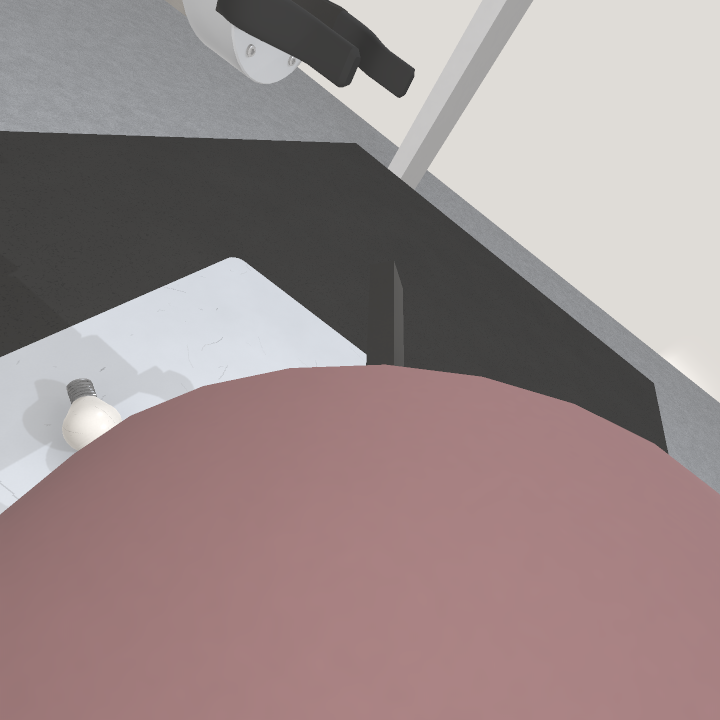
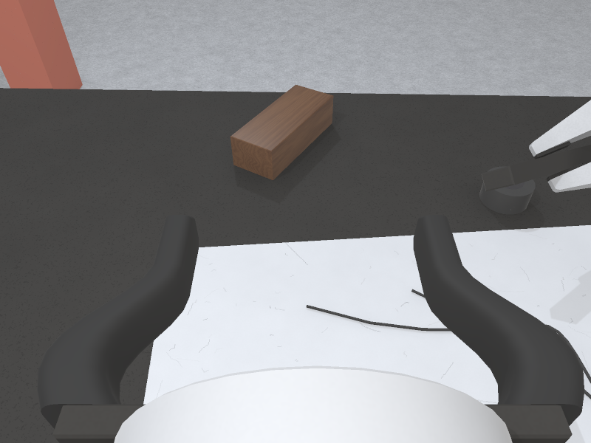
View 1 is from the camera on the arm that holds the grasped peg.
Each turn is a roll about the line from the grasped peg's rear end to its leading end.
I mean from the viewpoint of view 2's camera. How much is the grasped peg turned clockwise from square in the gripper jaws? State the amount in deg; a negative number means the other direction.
15.4
